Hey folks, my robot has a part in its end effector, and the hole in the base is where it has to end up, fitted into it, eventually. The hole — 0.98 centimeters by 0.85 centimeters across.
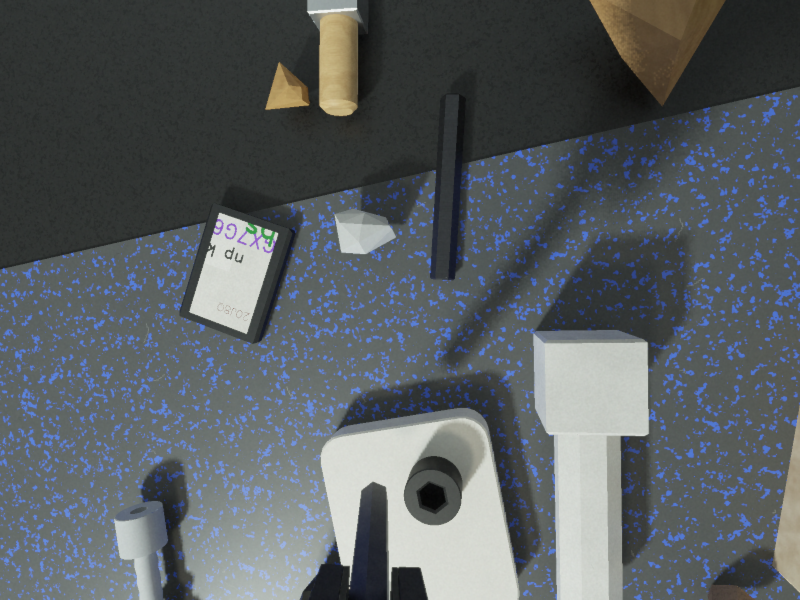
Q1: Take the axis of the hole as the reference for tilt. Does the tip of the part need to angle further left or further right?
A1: Further right

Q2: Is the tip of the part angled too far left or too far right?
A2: Too far left

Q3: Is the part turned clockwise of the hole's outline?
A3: Yes.

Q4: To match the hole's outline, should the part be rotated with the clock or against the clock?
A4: against

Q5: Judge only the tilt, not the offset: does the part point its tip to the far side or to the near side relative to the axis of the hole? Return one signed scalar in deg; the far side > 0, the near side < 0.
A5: 5

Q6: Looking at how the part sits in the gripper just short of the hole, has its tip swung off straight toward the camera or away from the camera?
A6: Its tip has swung 5° away from the camera.

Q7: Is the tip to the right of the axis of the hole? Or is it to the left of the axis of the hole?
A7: Left

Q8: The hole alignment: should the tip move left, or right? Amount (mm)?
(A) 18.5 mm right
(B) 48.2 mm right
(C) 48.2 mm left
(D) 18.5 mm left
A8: A

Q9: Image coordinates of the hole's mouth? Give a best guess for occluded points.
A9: (432, 497)

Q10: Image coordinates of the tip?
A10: (374, 494)

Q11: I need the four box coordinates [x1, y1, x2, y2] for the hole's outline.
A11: [419, 484, 445, 510]

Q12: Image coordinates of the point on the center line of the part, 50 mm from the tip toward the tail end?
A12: (370, 580)

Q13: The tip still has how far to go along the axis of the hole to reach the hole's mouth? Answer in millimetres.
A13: 8.8 mm

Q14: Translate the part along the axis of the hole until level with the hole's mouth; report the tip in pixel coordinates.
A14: (379, 484)
